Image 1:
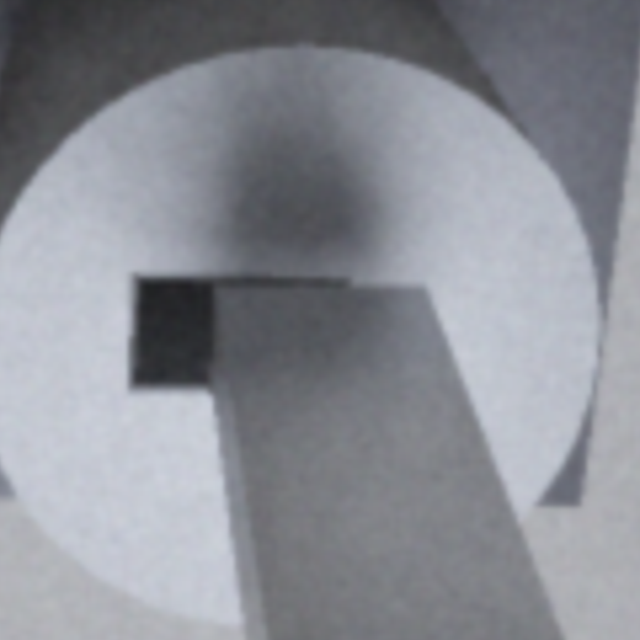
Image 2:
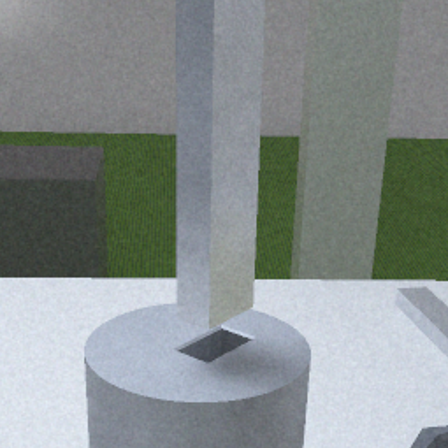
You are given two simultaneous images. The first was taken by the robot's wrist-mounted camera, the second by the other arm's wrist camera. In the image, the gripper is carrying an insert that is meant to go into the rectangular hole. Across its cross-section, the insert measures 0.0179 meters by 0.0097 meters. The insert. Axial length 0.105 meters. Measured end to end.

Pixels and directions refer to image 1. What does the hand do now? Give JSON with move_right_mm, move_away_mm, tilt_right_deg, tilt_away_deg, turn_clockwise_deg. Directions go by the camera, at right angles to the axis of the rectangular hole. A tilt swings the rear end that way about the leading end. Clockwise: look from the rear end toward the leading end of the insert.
{"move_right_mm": -6.6, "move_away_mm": 2.6, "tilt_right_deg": 1, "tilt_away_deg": -1, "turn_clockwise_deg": 2}
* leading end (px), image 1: [317, 338]
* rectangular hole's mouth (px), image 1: [238, 335]
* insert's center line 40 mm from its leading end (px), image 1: [374, 563]
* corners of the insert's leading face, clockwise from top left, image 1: [213, 285], [426, 284], [419, 389], [211, 391]
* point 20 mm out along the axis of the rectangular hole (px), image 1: [257, 424]
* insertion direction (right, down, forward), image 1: [-0.02, -0.43, 0.90]
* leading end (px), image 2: [215, 313]
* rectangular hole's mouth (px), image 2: [215, 343]
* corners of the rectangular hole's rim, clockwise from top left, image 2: [175, 349], [221, 326], [252, 337], [207, 361]
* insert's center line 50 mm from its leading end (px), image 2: [219, 98]
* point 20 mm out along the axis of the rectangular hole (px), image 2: [217, 269]
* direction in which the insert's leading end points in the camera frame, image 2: [-0.02, 0.89, 0.46]
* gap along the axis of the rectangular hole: 11.5 mm
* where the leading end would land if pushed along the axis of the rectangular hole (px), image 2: [214, 355]
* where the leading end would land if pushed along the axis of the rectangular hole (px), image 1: [303, 291]
